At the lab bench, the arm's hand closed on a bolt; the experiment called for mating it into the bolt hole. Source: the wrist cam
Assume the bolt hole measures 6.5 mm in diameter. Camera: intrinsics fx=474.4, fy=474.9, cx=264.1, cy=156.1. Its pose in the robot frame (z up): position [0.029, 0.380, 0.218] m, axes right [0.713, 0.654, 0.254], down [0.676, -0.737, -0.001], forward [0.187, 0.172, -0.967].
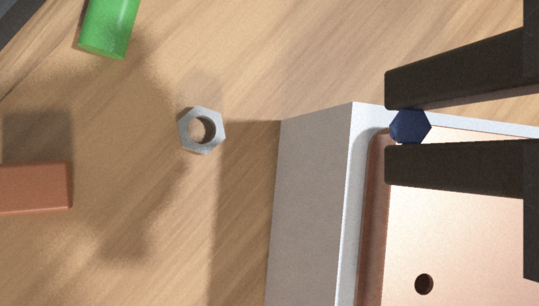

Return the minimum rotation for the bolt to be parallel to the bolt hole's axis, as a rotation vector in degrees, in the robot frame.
[-16, 18, 0]
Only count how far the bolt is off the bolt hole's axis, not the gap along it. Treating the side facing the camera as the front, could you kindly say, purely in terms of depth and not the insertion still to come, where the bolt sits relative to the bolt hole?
In front of it
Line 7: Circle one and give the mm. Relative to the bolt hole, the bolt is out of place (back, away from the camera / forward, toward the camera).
Forward, toward the camera, 21.8 mm
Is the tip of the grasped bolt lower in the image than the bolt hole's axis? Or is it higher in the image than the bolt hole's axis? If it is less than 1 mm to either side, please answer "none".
Higher
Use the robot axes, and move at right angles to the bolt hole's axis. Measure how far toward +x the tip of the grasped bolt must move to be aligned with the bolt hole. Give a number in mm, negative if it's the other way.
39.3
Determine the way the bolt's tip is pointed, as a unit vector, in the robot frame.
[0.31, 0.27, -0.91]
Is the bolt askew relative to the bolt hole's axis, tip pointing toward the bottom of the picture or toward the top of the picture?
Up
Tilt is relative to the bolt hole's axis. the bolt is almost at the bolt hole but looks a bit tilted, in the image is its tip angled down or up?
its tip is angled up.
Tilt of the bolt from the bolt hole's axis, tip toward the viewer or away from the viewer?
Away
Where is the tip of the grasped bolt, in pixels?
[398, 132]
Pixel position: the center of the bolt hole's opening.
[423, 284]
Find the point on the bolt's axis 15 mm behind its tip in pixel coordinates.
[405, 128]
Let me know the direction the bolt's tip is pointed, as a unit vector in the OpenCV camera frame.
[0.16, 0.01, 0.99]
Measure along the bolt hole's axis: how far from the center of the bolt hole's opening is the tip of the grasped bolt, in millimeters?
8.3 mm
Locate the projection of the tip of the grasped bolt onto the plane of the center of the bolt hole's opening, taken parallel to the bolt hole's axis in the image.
[383, 134]
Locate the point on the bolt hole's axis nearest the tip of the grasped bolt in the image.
[441, 292]
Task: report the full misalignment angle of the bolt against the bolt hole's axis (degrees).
24.2
